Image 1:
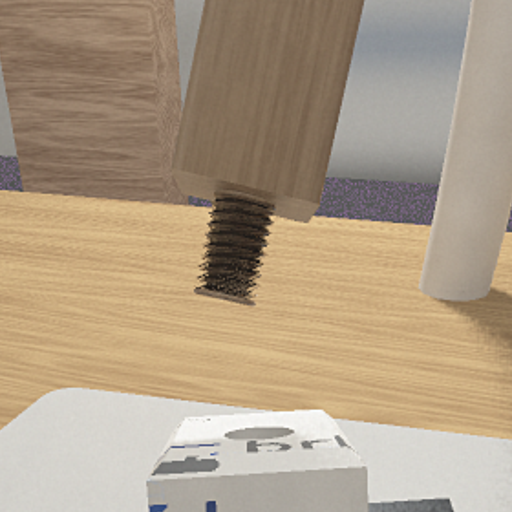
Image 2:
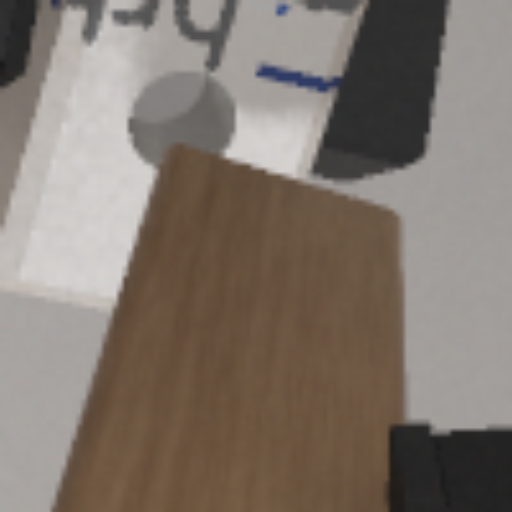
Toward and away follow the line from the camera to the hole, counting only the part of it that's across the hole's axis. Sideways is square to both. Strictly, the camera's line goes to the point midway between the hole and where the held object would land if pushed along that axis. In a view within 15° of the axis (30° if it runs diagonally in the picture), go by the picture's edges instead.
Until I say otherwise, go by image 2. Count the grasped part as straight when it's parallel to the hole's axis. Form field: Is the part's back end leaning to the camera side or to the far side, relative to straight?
The back end leans 10° to the camera side.
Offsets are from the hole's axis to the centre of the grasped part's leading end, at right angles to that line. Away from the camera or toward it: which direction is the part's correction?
Toward the camera.
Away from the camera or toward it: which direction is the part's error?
Away from the camera.
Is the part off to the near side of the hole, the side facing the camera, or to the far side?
far
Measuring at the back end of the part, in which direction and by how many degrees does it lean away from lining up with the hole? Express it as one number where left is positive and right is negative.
+12°
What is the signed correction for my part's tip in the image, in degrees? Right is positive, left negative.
-12°
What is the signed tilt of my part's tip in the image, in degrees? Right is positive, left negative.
12°
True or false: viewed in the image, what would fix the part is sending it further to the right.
False
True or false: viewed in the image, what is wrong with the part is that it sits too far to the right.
True
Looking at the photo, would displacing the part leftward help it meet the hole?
Yes
